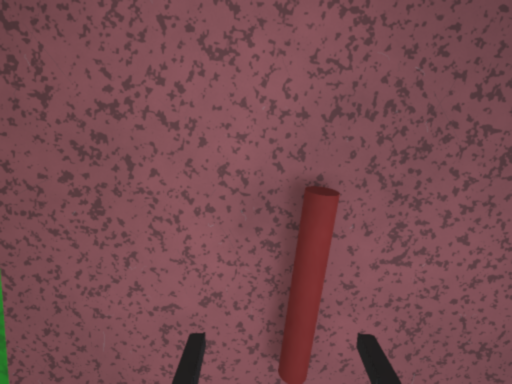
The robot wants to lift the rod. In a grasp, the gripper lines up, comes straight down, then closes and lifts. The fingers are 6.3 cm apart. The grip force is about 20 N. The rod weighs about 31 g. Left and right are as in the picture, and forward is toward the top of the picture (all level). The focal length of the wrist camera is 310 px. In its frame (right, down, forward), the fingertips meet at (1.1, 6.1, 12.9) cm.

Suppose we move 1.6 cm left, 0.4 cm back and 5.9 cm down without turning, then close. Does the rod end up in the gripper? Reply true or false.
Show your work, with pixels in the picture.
Open fingertips: (195, 273) and (299, 273)
Their height above the table: 0.5 cm
Way in: a finger hits the rod at (309, 291).
Answer: false
